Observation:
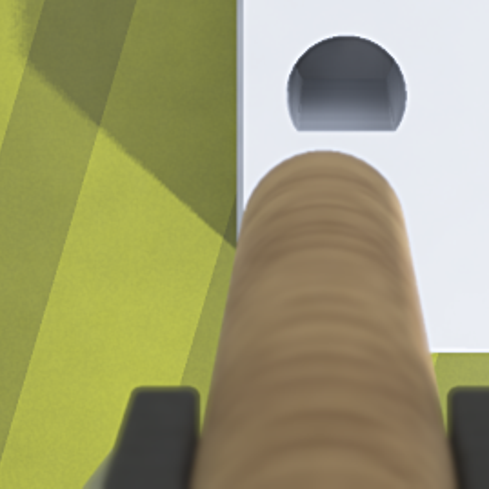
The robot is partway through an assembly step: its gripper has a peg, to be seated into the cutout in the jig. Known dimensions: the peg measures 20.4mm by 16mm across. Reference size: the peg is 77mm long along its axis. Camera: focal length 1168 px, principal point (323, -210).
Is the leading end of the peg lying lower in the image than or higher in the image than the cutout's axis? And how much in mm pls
lower, 0.4 mm

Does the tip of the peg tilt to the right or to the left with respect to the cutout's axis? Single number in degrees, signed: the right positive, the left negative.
0

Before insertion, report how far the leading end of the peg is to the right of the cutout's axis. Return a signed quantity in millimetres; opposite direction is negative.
-3.6
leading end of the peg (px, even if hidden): (323, 228)
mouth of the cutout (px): (346, 95)
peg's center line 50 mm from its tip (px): (323, 458)
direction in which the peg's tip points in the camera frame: [0.00, 0.00, 1.00]
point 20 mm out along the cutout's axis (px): (347, 128)
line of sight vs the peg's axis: 21°

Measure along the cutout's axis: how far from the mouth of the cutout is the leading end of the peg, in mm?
Unclear from nearly end-on: about 43 to 65 mm. A look from the side would settle it.
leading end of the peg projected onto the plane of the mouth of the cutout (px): (325, 98)
